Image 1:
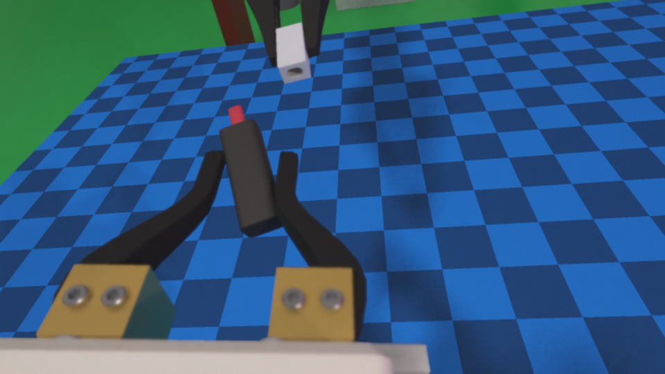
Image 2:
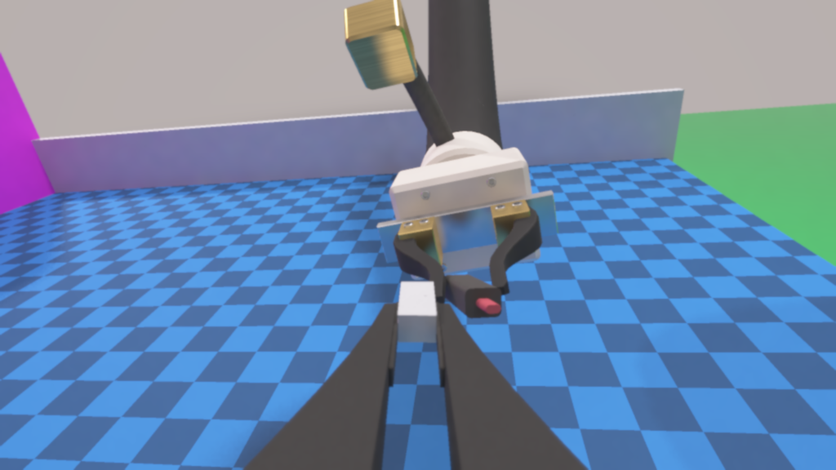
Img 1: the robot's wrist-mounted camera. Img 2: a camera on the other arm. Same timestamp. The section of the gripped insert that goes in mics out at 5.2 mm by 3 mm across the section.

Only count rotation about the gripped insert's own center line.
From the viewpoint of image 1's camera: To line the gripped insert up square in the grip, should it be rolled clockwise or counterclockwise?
Clockwise
